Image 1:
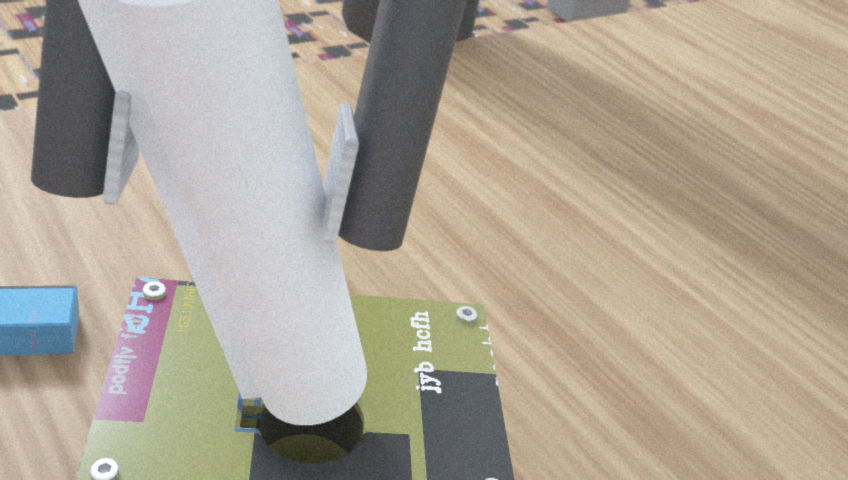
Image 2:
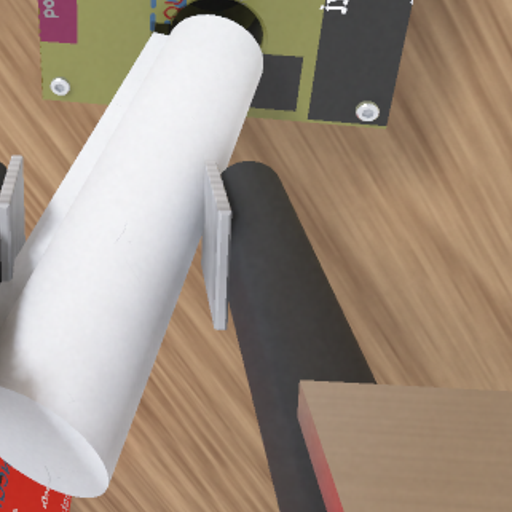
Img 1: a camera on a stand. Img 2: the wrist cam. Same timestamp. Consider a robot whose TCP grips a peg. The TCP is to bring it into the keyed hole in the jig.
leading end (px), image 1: x=313, y=379
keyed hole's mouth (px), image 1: x=312, y=417
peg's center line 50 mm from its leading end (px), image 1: x=261, y=209
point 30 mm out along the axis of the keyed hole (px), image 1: x=324, y=319
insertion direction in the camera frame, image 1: [-0.15, 0.79, 0.59]
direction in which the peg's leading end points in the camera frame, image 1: [0.11, 0.72, 0.68]
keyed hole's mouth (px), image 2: x=215, y=39
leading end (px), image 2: x=214, y=55
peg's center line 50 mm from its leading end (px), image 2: x=144, y=203
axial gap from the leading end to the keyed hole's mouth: 10 mm
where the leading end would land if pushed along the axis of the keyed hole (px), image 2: x=213, y=34
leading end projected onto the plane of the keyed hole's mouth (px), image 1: x=309, y=411
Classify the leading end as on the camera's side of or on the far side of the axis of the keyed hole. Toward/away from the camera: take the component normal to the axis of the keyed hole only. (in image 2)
camera's side
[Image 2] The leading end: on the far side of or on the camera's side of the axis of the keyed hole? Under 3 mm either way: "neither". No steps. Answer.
neither
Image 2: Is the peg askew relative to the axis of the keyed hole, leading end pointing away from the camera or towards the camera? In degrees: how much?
towards, 4°
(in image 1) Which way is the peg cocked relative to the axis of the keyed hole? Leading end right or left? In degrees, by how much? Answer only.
right, 15°
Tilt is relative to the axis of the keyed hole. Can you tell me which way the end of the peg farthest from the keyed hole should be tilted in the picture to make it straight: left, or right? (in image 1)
Right
